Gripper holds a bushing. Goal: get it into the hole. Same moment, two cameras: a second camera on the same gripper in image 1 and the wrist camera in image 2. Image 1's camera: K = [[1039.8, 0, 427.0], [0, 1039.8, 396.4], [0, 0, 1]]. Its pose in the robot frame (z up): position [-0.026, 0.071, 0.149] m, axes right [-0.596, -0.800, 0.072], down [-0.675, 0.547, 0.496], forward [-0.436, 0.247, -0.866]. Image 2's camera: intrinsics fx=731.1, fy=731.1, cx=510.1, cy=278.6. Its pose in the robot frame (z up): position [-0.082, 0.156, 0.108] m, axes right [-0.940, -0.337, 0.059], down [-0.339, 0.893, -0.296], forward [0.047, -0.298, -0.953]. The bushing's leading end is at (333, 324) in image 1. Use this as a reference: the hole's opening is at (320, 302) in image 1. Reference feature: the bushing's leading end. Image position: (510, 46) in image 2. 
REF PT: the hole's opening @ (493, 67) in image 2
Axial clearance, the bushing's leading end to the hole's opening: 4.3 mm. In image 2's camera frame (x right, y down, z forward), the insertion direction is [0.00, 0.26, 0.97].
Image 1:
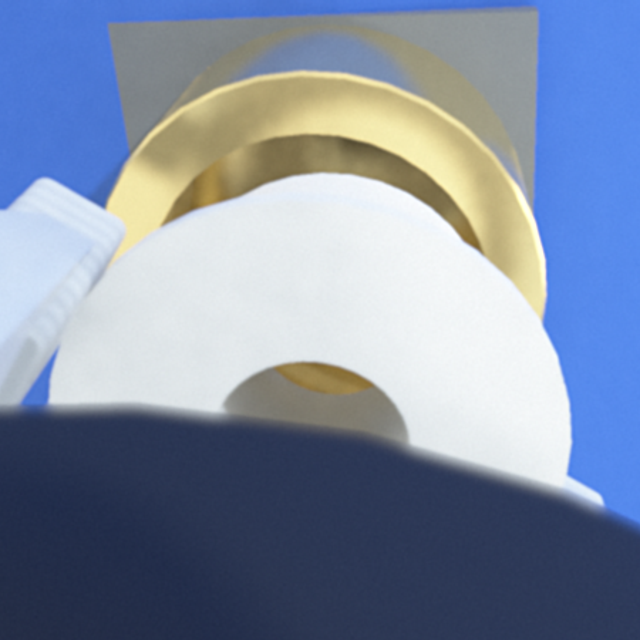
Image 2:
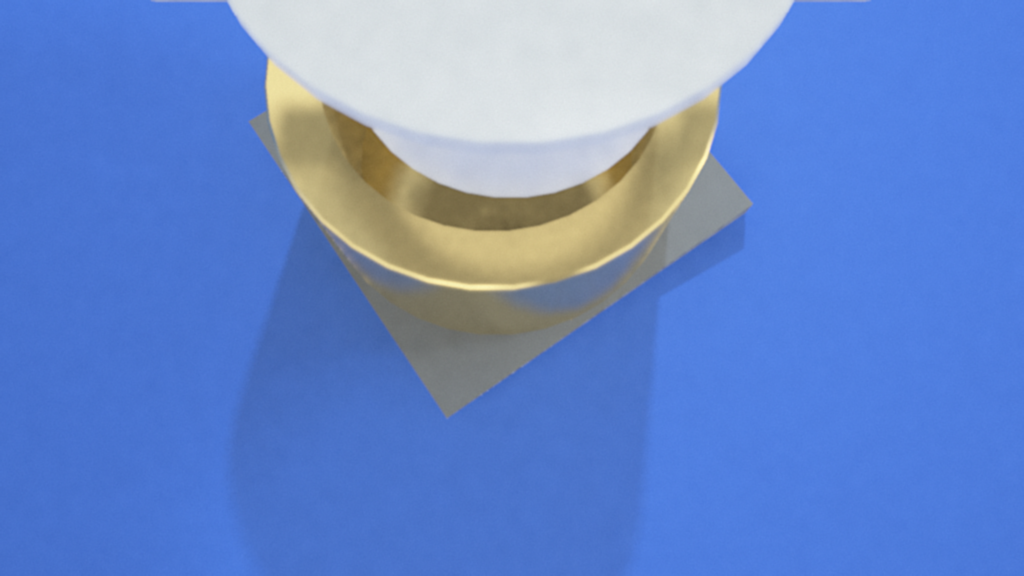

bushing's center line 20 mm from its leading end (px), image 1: (318, 408)
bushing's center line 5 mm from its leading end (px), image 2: (510, 20)
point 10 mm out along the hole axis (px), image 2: (491, 18)
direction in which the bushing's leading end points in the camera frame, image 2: [0.00, 0.26, 0.97]
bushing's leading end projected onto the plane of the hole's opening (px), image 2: (510, 65)
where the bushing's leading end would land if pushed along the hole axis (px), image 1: (336, 309)
